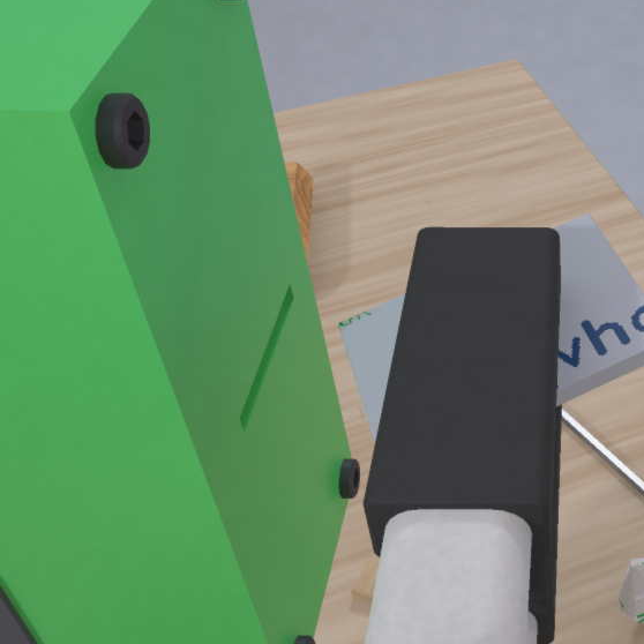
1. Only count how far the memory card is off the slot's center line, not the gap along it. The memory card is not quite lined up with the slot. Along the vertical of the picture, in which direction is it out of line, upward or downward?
Downward
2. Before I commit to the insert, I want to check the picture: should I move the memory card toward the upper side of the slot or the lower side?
Move it toward the upper side in the picture.
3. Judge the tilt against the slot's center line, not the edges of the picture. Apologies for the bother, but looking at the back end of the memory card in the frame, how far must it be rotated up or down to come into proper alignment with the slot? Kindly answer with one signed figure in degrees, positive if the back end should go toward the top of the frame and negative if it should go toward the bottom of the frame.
-26.1°
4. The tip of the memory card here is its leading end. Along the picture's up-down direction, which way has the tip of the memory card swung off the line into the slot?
Downward
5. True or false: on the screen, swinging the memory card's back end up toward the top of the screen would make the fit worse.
True
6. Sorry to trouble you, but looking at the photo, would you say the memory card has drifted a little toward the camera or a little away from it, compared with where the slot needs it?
toward
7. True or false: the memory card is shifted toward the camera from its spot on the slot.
True
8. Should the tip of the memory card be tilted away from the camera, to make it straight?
Yes
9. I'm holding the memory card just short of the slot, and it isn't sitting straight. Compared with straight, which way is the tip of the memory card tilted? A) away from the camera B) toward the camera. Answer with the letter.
B
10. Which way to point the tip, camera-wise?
Away from the camera.
